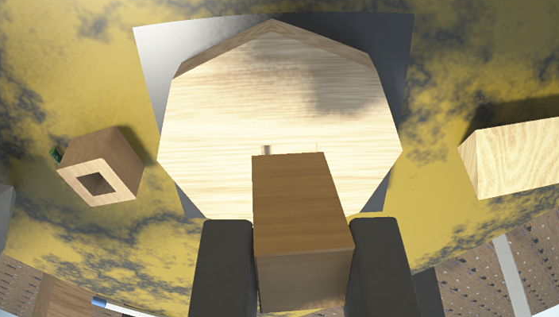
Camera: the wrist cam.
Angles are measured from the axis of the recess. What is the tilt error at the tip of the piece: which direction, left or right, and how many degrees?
Left, 5°

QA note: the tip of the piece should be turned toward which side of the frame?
Right

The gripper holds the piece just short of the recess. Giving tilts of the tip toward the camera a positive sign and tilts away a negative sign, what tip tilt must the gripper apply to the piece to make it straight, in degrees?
+7°

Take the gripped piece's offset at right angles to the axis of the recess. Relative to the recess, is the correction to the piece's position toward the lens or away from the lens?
Away from the lens

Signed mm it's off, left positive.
1 mm

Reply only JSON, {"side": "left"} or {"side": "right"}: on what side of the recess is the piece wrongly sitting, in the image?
{"side": "left"}
